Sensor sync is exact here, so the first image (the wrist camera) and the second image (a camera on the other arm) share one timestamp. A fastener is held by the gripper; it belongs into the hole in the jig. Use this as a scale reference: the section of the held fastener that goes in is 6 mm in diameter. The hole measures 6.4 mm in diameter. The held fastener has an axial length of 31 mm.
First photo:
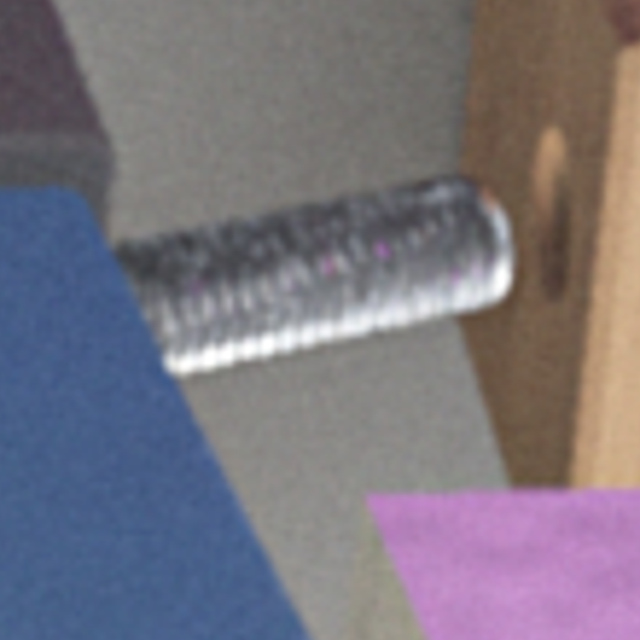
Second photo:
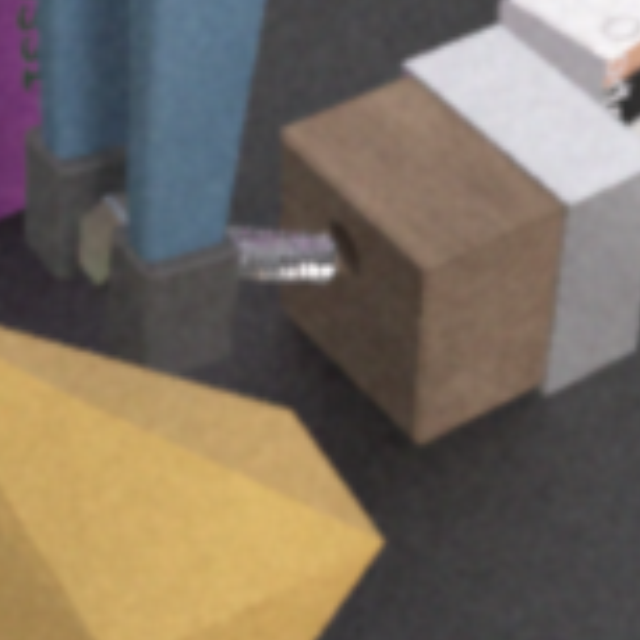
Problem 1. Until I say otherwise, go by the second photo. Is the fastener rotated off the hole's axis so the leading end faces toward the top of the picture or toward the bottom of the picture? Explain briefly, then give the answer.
Leading end at [322, 259]
30 mm back along its center line: [110, 242]
If it were straight, that would be at [105, 356]
The difference has a component of 100.7 px toward the top of the picture
At about 9.01 px/mm, that's 100.7 / 9.01 = 11.2 mm
Its back end leans asin(11.2 / 30) = 22° that way, so its leading end points toward the bottom of the picture
Final answer: Down
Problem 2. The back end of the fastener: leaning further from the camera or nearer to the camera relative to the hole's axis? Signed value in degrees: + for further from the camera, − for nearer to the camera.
-16
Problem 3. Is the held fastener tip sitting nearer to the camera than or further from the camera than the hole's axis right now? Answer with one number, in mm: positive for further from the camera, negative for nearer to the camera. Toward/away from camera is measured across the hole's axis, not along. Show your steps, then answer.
The second photo: leading end at [322, 259], hole at [341, 248]
The first photo: leading end at [471, 240], hole at [552, 216]
Let g be the gap along the axis, d the offset away from the second photo's camera, and s the offset downward in the second photo
s ≈ 0.2 mm
In the second photo it looks 2.6 mm out along the axis: 0.89 g + 0.45 d = 2.6
In the first photo it looks 0.9 mm across the axis (down is positive): -0.96 d + 0.29 s = 0.9
Solving: g = 3.4 mm, d = -0.9 mm
Final answer: -0.9
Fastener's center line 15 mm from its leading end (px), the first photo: [171, 300]
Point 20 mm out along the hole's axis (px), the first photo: [76, 229]
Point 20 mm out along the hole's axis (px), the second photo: [201, 311]
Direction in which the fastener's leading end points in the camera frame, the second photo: [0.71, 0.01, 0.70]
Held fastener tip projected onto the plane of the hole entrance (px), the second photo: [344, 248]
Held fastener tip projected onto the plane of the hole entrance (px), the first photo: [553, 238]
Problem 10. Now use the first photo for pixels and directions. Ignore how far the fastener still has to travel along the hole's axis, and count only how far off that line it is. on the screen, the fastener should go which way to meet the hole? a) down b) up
b
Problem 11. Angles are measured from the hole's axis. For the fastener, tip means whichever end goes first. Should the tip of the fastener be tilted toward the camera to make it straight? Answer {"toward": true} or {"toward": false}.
{"toward": true}
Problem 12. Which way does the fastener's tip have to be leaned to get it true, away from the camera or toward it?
Toward
